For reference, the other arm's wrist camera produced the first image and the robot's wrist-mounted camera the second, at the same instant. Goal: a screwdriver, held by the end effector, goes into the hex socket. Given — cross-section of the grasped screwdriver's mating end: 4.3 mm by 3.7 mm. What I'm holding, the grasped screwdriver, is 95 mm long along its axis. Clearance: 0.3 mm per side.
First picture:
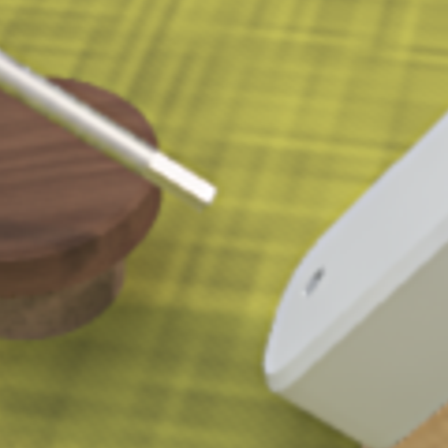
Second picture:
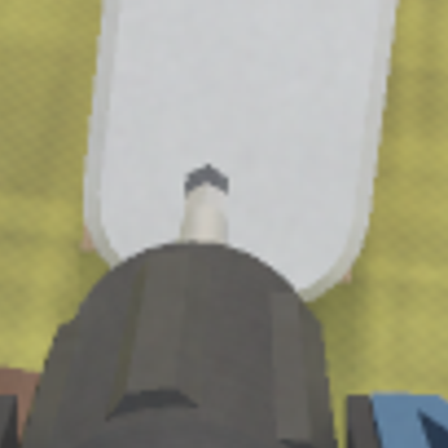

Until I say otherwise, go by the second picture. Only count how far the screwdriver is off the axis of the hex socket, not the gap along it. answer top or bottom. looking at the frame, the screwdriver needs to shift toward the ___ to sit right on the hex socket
bottom

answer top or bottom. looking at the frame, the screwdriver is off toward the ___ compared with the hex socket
top

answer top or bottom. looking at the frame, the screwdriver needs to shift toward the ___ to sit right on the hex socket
bottom
